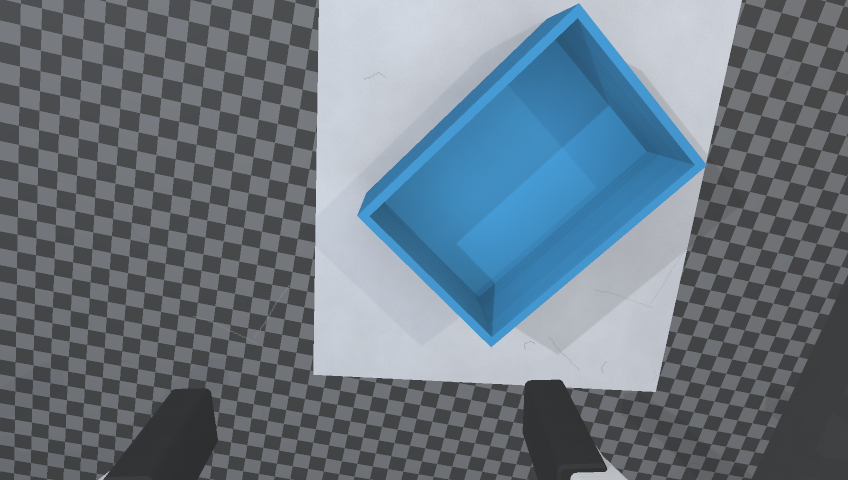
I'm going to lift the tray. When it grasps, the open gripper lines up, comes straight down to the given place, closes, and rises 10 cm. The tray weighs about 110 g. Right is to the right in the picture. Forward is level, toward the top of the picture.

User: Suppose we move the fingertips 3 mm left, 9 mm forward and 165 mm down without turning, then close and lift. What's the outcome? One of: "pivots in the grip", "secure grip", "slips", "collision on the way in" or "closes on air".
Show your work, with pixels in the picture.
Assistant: Open fingertips: (321, 206) and (453, 203)
Their height above the table: 24 mm
Way in: clear.
The fingers overlap it by 30 mm from their tips.
Width at the pads: 12 mm
Once gripped, the pads press on it about 20° from head-on.
Weight: about 110 g
Center of mass: (517, 178), 75 mm horizontally from the middle of where it's gripped
The pads can hold that.
Answer: secure grip

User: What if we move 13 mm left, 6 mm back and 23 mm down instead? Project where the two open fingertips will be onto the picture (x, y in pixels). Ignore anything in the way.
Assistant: (198, 384) and (454, 378)

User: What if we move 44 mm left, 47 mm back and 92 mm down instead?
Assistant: (199, 382) and (364, 378)

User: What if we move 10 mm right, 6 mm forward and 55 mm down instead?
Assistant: (306, 292) and (519, 287)

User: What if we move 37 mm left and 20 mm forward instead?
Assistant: (21, 333) and (350, 326)
